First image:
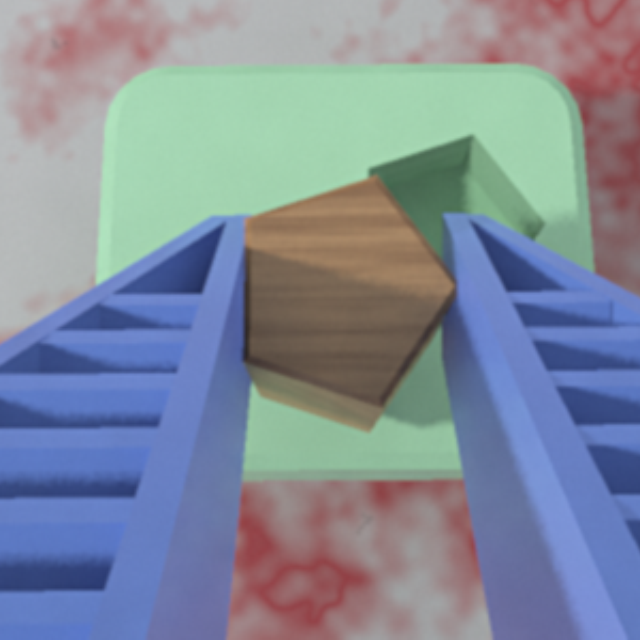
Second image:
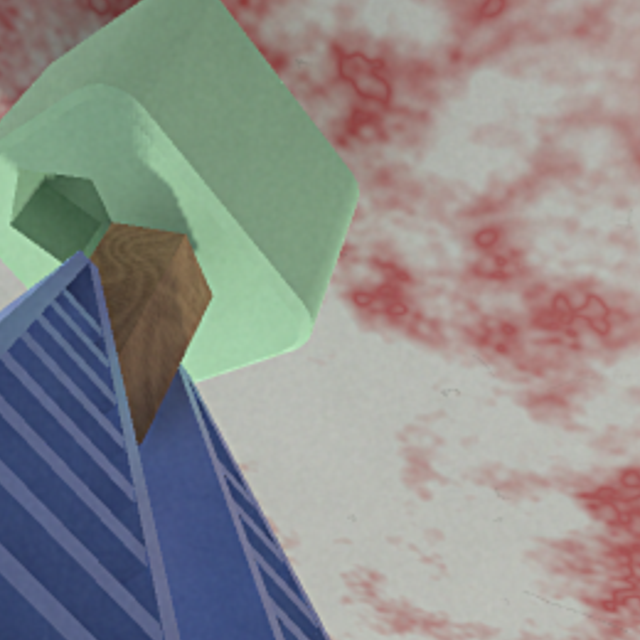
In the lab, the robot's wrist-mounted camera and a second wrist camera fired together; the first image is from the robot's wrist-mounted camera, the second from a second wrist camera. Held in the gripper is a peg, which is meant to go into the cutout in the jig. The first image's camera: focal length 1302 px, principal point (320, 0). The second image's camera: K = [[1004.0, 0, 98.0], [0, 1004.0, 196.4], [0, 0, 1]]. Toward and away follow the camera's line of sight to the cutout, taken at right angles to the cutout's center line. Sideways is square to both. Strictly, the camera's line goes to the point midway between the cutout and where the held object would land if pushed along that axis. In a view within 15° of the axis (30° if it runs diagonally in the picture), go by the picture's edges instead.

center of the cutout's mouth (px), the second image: (62, 218)
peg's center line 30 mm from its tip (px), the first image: (341, 290)
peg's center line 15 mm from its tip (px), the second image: (118, 331)
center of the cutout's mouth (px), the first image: (447, 224)
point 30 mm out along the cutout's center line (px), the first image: (476, 154)

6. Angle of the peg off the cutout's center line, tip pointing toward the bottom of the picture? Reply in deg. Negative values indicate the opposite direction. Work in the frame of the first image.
0
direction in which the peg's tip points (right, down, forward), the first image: [0.00, 0.37, 0.93]
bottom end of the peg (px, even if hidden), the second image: (154, 267)
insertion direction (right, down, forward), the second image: [0.39, -0.57, 0.73]
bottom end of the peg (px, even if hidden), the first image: (338, 338)
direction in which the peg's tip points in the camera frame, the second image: [0.39, -0.57, 0.72]

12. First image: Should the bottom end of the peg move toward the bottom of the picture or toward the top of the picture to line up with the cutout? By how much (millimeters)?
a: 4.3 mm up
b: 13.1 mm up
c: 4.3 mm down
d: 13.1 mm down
b

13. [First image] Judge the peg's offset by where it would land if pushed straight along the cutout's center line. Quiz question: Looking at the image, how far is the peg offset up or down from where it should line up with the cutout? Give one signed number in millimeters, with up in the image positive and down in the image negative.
-13.1 mm
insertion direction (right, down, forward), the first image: [0.00, 0.37, 0.93]
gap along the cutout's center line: 5.1 mm
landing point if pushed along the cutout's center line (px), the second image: (165, 247)
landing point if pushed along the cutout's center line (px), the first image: (337, 344)

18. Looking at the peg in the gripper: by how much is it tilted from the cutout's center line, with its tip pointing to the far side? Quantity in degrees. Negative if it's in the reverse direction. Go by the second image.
0
